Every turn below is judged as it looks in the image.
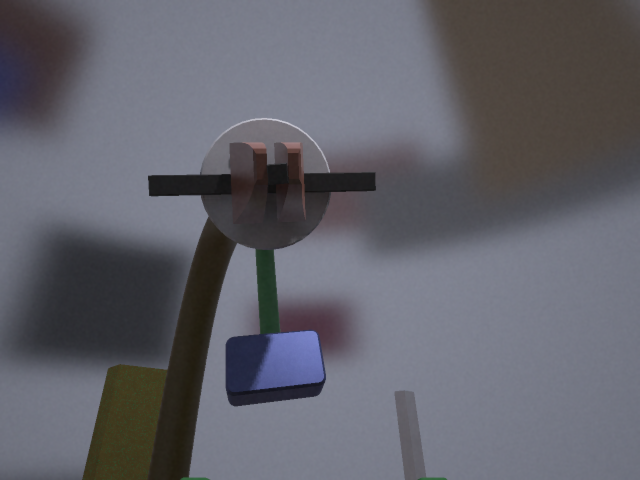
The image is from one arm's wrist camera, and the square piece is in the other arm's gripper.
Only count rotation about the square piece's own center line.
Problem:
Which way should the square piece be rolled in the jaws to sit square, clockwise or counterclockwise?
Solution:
Clockwise
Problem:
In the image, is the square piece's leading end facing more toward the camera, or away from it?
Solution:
Toward
